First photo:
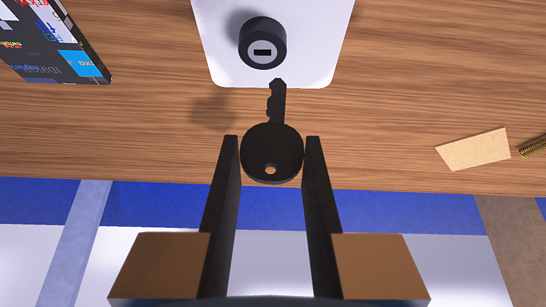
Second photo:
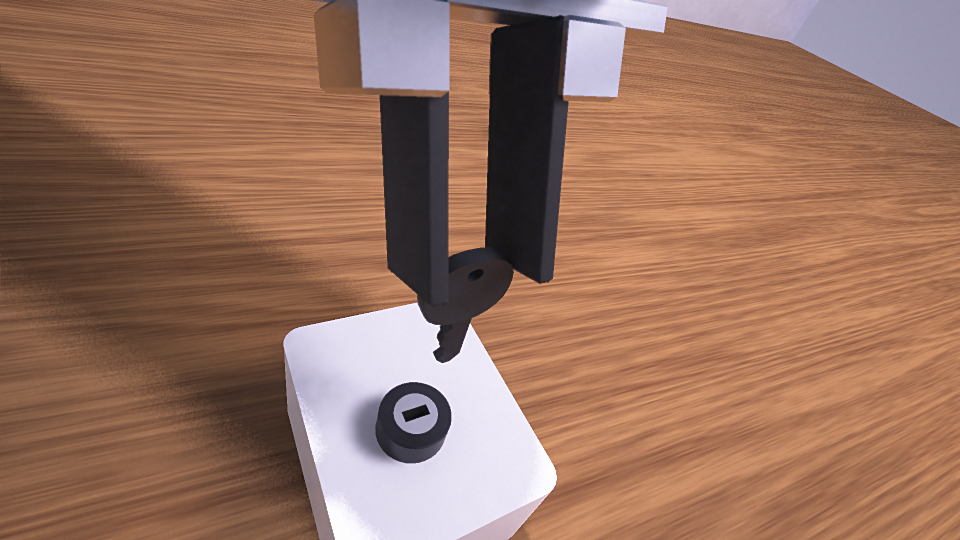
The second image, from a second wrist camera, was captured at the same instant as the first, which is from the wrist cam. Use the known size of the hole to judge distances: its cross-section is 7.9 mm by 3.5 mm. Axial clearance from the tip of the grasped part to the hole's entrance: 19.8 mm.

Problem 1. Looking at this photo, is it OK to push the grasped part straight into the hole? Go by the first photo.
Not yet. Swing the grasped part's tail end 3.8 degrees to the right and 4.1 degrees toward the viewer, pivoting on its tip. Move the grasped part 6.8 mm to the left and 3.9 mm away from the viewer. Then guide it straight in.
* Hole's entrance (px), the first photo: [262, 52]
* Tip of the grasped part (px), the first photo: [278, 80]
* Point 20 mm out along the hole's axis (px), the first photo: [261, 86]
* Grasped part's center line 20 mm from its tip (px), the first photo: [274, 123]
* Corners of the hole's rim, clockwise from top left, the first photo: [253, 49], [271, 49], [271, 55], [253, 55]
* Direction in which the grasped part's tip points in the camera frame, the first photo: [0.07, -0.92, 0.40]
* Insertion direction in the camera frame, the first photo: [0.00, -0.89, 0.46]
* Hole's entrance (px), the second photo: [415, 413]
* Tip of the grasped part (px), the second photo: [444, 358]
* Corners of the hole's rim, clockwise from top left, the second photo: [401, 412], [425, 404], [430, 413], [405, 422]
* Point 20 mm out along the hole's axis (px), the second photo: [427, 375]
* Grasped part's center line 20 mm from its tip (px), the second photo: [456, 317]
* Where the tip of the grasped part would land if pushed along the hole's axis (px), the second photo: [431, 395]
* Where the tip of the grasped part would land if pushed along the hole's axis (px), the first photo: [277, 45]
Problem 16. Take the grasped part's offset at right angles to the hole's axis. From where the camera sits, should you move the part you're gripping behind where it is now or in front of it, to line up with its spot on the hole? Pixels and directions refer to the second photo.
In front
